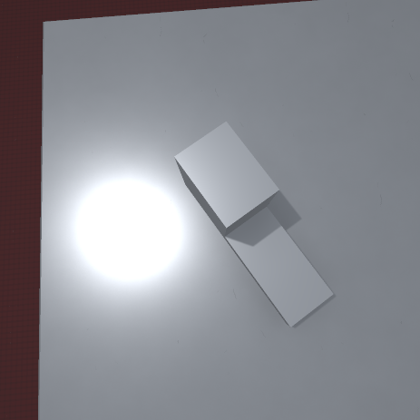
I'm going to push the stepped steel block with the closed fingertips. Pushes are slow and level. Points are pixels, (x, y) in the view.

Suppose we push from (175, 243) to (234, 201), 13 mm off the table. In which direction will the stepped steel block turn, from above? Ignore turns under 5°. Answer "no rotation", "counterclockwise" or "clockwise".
clockwise
